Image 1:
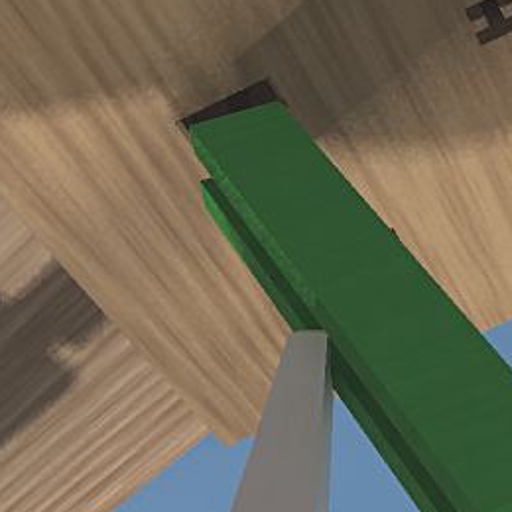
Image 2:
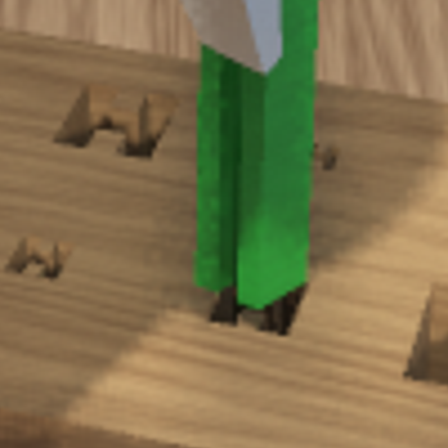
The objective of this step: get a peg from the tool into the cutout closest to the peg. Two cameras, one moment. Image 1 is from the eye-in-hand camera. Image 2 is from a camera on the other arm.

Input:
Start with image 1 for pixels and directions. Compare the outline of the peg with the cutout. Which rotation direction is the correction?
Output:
Counterclockwise
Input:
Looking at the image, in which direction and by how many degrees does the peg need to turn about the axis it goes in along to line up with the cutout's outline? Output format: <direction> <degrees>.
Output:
counterclockwise 21
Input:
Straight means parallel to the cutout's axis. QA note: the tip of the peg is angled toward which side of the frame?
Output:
Left
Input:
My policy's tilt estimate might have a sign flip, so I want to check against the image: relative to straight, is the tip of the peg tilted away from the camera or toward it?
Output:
The tip is tilted away from the camera.
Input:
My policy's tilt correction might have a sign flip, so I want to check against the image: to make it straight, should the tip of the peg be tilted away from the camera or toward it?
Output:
The tip should be tilted toward the camera.
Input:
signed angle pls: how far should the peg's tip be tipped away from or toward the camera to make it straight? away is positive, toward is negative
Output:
-6°
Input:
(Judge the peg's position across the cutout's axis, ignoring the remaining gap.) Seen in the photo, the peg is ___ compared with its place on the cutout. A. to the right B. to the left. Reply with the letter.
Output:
B
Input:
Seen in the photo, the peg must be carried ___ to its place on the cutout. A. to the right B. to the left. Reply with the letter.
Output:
A
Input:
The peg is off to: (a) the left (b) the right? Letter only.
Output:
a
